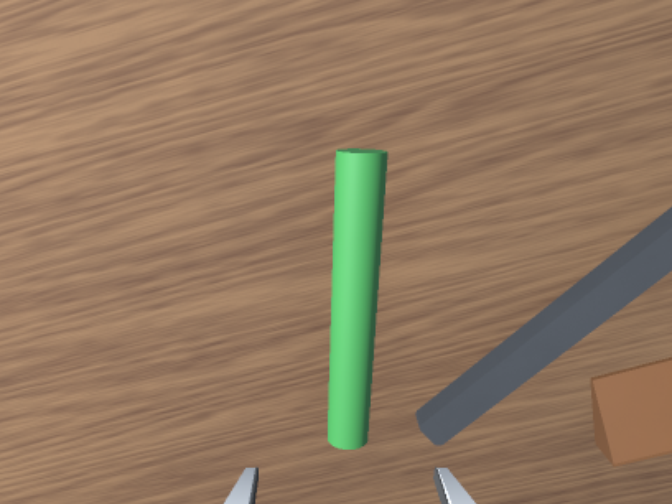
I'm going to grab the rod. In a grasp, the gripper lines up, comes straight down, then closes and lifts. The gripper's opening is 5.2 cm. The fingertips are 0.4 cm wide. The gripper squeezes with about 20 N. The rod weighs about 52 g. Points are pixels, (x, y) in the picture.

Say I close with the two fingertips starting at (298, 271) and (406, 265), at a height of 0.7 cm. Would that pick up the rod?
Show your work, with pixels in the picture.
Way in: clear.
The fingers overlap it by 1.5 cm from their tips.
Width at the pads: 2.2 cm
Once gripped, the pads press on it head-on.
Weight: about 52 g
Center of mass: (353, 312), 2.1 cm horizontally from the middle of where it's gripped
The pads can hold that.
Answer: Yes
